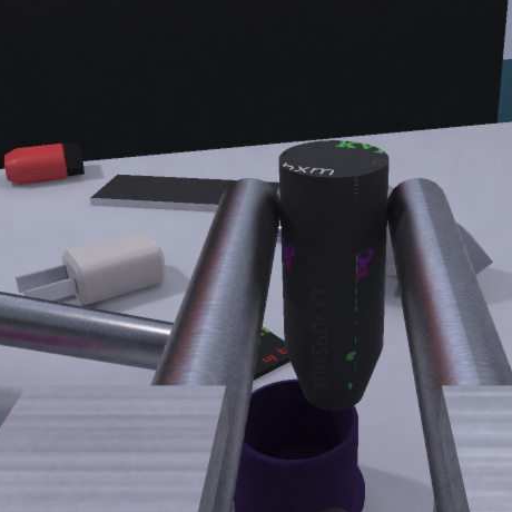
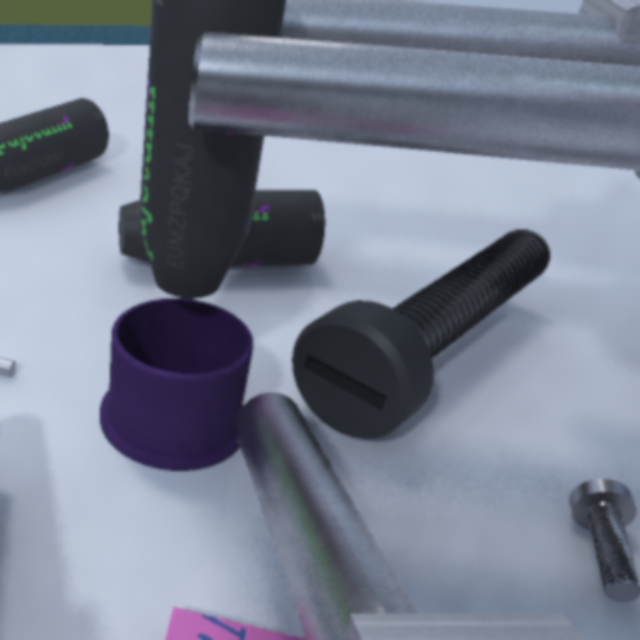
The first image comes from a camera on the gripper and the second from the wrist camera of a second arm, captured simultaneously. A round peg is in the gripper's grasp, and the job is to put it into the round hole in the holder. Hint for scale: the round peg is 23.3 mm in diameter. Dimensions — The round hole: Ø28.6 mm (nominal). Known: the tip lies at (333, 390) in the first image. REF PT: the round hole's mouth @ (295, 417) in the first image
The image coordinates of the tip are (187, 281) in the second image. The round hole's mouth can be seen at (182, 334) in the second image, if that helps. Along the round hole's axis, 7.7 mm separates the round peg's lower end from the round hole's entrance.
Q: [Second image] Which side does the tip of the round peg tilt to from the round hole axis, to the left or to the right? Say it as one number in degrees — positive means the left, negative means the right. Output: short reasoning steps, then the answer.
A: Tip at (187, 281)
50 mm back along its center line: (214, 38)
If it were straight, that would be at (214, 38)
The difference has a component of 0.0 px to the right
At about 5.58 px/mm, that's 0.0 / 5.58 = 0.0 mm
Its tail end leans asin(0.0 / 50) = 0° that way
So: 0
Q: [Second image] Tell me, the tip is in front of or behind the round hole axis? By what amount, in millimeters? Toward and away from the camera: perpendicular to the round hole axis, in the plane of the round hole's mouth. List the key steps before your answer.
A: The second image: tip at (187, 281), round hole at (182, 334)
The first image: tip at (333, 390), round hole at (295, 417)
Let g be the gap along the axis, d the offset away from the second image's camera, and s the offset to the right in the second image
s ≈ -0.2 mm
In the second image it looks 11.7 mm out along the axis: 0.83 g + 0.55 d = 11.7
In the first image it looks 9.5 mm across the axis (right is positive): 1.0 d - 0.04 s = 9.5
Solving: g = 7.8 mm, d = 9.5 mm
So: 9.5 mm behind
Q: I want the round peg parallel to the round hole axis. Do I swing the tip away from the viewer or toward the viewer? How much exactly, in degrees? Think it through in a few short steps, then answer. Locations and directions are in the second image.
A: If it were straight, the round peg would be seen about 60° from end-on
It's seen about 60° from end-on
Its tail end leans 60 - 60 = 0°
So: 0°
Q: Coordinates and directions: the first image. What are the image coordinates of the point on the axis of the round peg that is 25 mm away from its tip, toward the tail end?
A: (333, 301)
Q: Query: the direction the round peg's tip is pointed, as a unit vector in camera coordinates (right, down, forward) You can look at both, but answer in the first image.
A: [0.00, 0.93, 0.38]
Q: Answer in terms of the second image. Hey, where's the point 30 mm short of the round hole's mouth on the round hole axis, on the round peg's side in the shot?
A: (197, 205)
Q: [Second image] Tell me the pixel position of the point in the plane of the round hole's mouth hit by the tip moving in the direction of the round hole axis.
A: (184, 311)
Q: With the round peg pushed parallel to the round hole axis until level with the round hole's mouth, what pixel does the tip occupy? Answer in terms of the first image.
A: (333, 416)
